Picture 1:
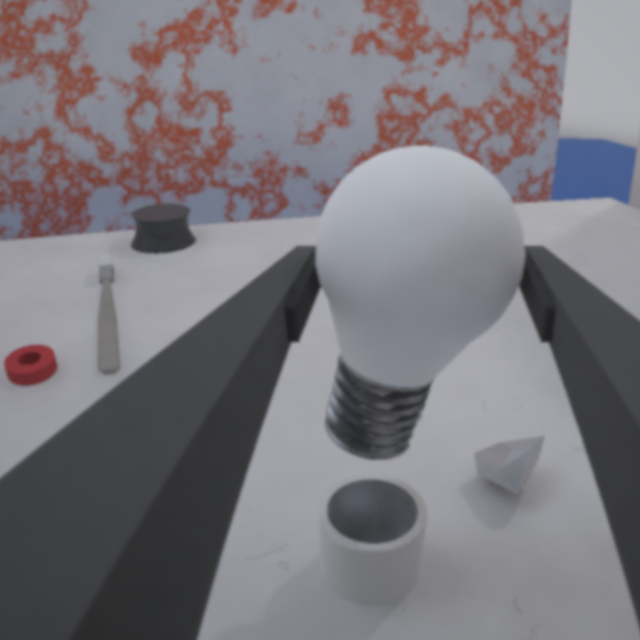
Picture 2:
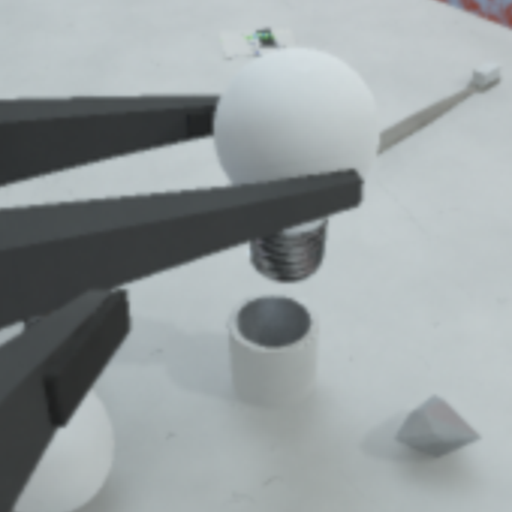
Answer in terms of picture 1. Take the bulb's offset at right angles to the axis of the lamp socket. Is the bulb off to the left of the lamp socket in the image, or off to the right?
It's off to the left.
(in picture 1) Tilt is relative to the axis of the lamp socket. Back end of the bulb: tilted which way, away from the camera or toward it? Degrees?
Toward the camera, 1.5°
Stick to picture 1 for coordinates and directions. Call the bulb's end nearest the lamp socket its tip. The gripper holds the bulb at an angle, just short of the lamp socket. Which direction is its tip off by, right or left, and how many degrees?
Left, 11.0 degrees
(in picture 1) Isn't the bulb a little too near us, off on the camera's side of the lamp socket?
No
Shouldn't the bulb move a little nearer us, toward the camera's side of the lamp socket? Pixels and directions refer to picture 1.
Yes
